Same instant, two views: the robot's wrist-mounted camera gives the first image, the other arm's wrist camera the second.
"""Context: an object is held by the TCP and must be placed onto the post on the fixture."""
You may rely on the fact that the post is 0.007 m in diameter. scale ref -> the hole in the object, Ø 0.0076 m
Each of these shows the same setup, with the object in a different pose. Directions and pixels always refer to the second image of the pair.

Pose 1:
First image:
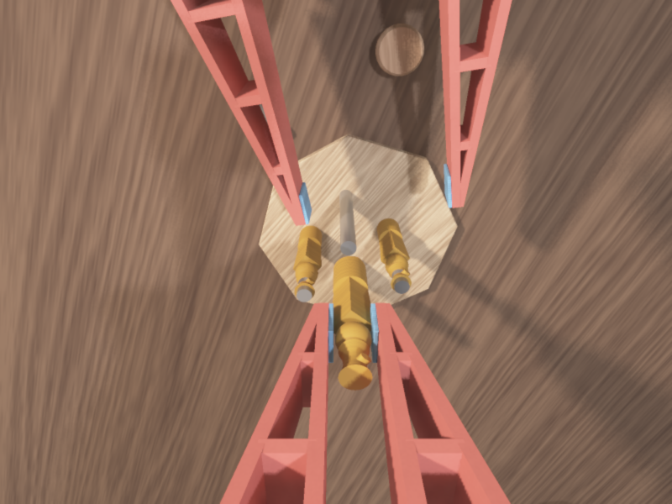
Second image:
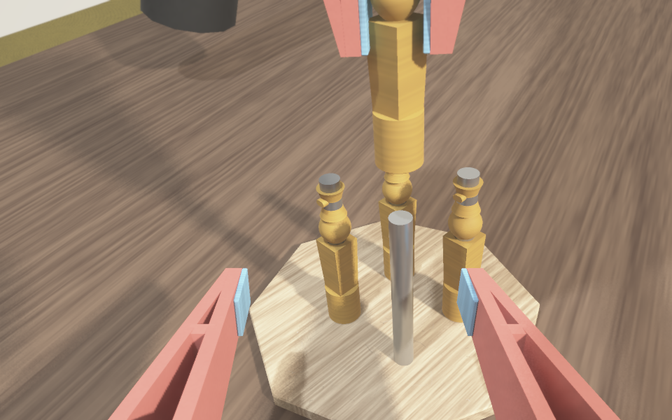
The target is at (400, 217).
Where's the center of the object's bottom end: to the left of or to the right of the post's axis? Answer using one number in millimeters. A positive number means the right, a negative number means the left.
0.0
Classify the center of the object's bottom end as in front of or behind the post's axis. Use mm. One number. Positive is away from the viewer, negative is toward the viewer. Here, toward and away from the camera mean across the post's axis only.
0.0
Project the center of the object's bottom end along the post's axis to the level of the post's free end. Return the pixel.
(400, 217)
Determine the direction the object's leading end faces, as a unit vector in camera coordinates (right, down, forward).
[0.09, 0.81, 0.58]

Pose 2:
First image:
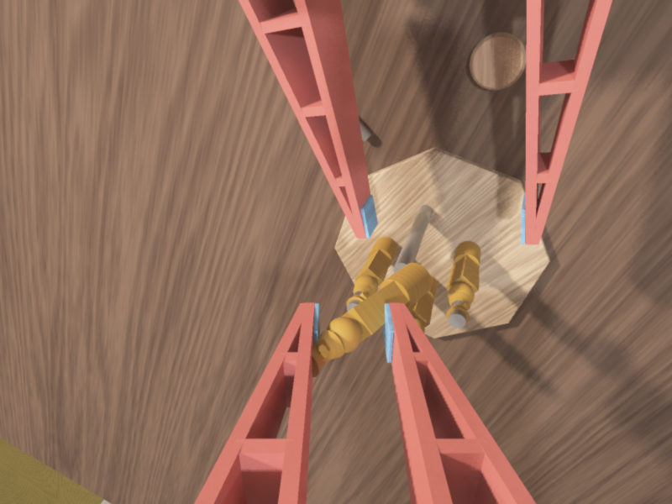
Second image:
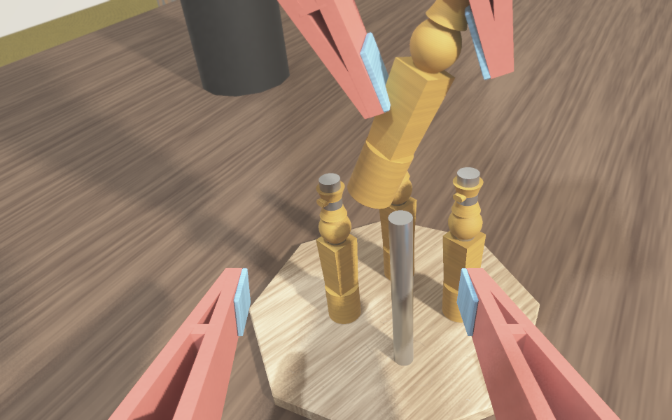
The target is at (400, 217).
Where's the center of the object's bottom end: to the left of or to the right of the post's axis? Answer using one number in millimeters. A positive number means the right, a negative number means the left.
-8.2
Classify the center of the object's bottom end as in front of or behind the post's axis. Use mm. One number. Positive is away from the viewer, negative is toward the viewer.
-3.8
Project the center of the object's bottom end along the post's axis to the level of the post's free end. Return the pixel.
(371, 227)
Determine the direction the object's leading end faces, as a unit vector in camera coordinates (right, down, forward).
[-0.30, 0.75, 0.59]

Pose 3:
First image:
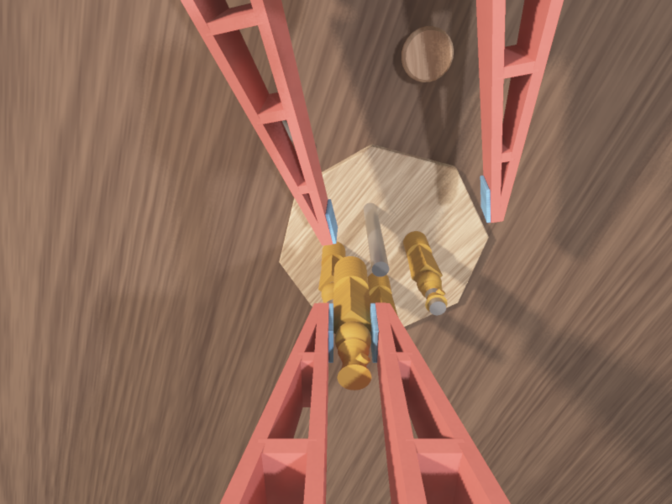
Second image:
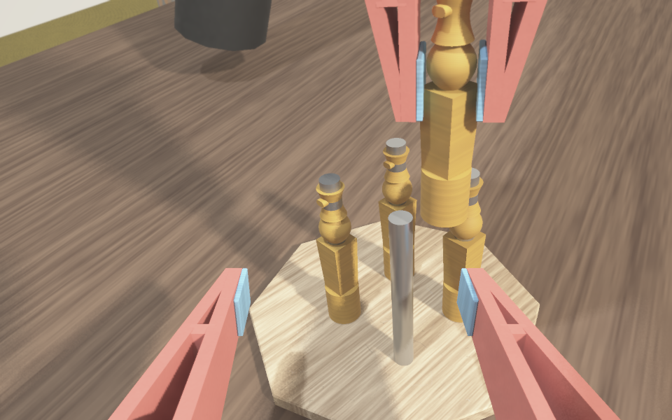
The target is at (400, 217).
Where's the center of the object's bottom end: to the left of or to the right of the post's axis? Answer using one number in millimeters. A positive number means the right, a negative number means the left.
12.0
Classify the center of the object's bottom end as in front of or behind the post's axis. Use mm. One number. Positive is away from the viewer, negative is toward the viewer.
-2.1
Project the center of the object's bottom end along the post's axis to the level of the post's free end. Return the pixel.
(443, 222)
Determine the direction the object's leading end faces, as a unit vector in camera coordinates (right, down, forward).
[0.08, 0.81, 0.59]

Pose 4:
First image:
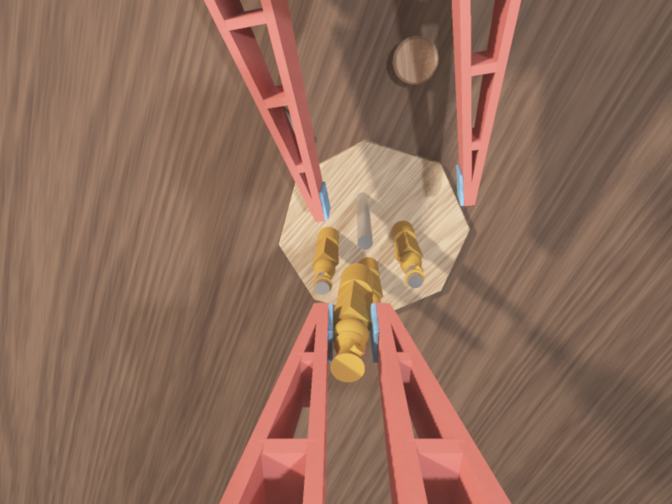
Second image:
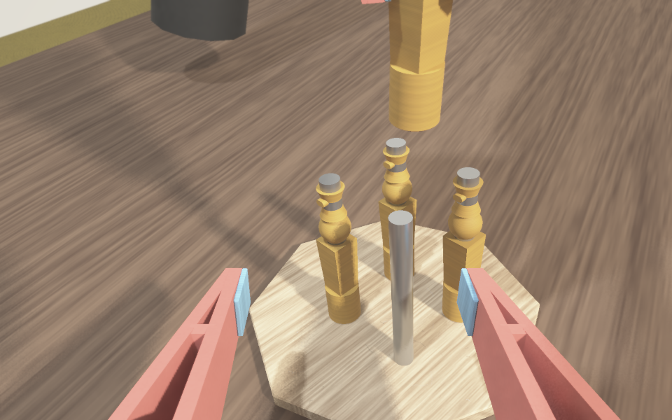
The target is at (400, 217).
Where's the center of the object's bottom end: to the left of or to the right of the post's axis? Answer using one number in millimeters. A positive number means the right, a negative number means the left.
3.9
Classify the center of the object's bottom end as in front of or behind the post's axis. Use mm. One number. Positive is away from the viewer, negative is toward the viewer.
1.5
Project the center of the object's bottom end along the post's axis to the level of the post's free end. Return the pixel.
(414, 214)
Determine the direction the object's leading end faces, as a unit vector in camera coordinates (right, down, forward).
[0.05, 0.76, 0.65]
